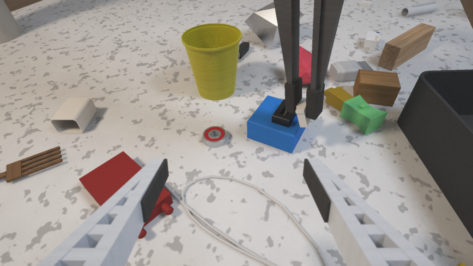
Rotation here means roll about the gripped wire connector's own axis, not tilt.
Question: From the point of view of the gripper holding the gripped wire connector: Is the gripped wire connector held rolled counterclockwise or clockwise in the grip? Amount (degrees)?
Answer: counterclockwise, 13°
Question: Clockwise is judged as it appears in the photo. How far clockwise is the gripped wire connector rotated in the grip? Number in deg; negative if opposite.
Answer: -13
